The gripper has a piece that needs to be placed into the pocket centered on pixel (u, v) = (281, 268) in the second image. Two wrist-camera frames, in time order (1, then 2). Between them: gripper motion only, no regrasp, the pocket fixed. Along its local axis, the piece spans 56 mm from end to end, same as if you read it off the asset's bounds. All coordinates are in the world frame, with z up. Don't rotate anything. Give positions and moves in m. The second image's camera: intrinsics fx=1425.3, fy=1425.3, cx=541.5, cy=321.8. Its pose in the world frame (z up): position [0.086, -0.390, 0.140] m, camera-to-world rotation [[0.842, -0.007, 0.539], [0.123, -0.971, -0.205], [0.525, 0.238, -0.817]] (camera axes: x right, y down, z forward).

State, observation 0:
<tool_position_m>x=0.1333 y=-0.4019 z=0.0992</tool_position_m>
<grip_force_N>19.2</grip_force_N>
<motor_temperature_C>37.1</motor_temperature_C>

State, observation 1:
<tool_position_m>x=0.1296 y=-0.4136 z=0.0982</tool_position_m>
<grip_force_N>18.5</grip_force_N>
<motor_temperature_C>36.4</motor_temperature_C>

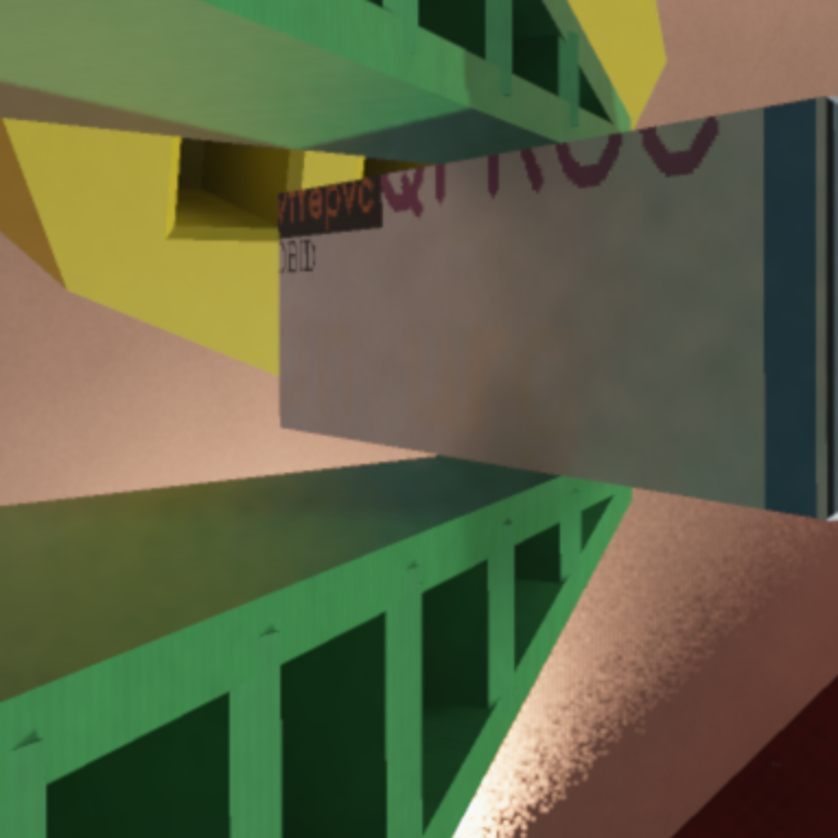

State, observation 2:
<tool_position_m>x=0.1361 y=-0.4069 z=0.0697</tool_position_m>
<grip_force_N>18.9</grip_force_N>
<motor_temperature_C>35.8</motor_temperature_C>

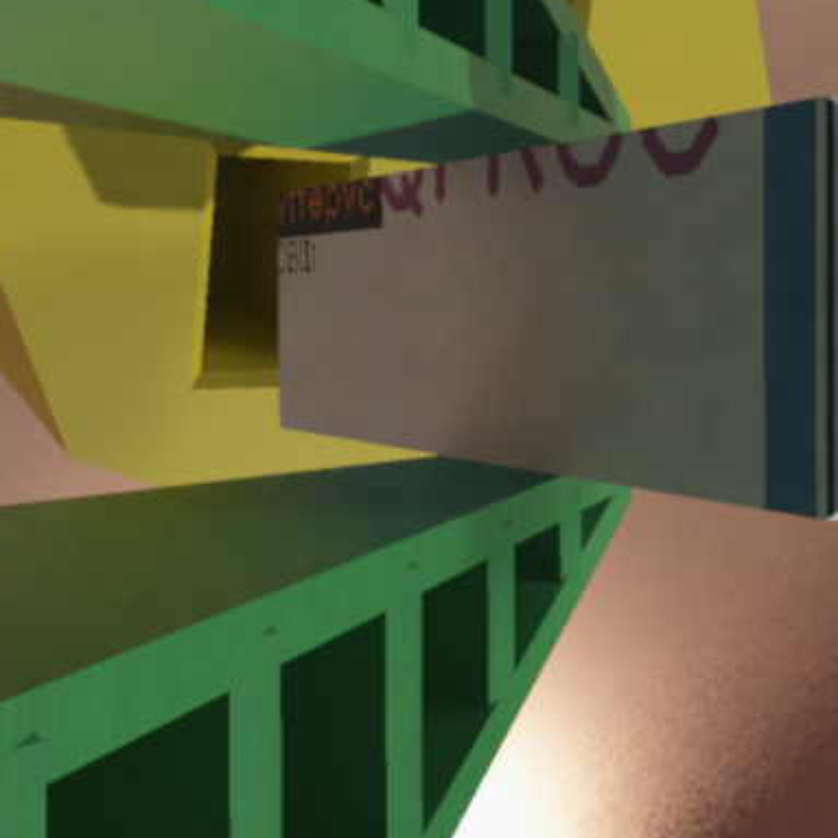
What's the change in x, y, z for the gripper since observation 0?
x=0.0028 y=-0.0050 z=-0.0295
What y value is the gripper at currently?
-0.4069 m
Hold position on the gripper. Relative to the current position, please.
x=0.0000 y=0.0000 z=0.0000
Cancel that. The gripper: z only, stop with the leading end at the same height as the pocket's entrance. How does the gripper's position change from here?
x=0.0000 y=0.0000 z=-0.0112
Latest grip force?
18.9 N
